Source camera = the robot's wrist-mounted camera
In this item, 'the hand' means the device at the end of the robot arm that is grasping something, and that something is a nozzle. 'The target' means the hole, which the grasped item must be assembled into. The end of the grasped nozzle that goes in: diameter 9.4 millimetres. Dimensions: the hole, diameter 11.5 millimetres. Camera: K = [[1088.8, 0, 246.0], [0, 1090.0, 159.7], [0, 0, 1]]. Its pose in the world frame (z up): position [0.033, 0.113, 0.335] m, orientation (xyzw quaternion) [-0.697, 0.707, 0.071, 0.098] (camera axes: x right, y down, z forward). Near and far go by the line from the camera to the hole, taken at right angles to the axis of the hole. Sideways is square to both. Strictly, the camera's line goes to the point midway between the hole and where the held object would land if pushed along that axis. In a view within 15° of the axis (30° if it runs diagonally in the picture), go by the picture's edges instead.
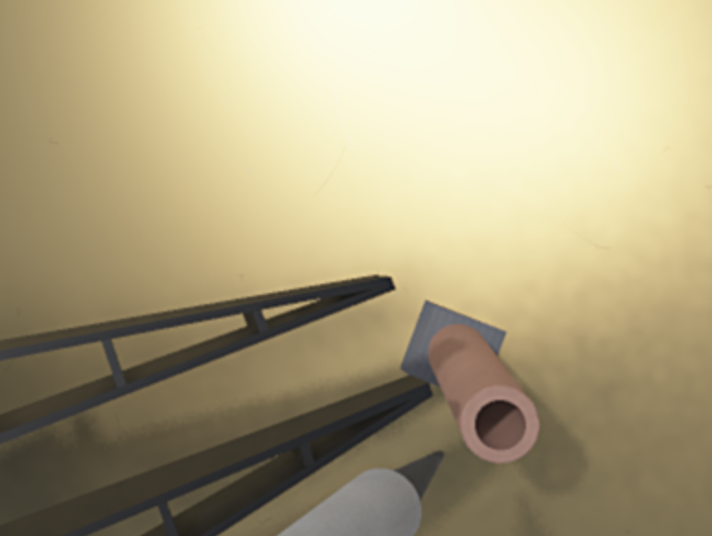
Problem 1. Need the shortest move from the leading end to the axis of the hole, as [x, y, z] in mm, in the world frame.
[2.5, -14.8, -2.3]

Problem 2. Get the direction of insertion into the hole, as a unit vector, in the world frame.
[0.06, 0.16, -0.98]

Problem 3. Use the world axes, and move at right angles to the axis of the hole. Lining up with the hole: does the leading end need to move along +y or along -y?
-y

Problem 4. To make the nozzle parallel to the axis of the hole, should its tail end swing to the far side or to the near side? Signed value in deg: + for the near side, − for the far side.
-13

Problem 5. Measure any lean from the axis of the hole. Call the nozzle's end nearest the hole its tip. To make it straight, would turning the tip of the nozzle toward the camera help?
Yes

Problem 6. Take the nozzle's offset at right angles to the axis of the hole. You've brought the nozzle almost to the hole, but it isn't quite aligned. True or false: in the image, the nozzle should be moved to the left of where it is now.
False

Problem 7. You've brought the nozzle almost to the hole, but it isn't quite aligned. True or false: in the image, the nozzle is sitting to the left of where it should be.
True

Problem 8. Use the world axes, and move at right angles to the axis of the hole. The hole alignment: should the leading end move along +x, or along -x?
+x

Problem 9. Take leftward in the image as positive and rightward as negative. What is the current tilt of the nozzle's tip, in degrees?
-11°

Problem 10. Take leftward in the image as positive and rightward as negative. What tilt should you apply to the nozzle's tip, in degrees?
11°

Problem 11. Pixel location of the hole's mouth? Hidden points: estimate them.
(500, 425)

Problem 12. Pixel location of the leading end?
(439, 454)

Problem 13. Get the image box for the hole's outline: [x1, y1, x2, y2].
[474, 399, 526, 450]

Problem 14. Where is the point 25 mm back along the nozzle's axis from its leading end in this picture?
(417, 475)

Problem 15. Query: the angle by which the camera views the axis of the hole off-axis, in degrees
17

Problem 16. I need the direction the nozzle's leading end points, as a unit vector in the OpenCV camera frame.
[0.34, 0.09, 0.94]

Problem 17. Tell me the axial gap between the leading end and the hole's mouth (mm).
15

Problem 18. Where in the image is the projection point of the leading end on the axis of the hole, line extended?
(511, 443)

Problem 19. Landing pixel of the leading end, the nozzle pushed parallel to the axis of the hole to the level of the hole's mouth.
(433, 435)

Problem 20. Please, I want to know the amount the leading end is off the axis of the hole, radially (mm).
15
